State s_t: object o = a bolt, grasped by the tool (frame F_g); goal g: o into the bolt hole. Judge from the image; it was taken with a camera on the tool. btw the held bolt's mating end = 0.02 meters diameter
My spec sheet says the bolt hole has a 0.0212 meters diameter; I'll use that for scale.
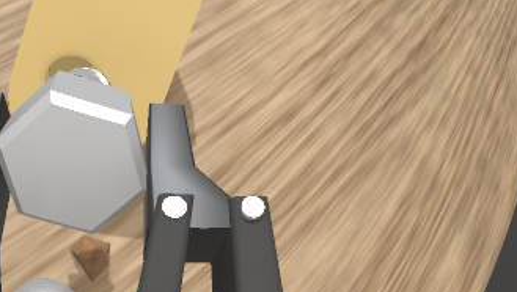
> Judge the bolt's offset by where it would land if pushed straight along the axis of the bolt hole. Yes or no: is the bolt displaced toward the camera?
Yes
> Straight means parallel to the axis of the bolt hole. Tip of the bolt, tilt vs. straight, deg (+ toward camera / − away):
-4°
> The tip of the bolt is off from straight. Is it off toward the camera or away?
away
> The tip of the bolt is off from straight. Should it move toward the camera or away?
toward
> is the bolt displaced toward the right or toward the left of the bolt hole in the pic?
toward the right
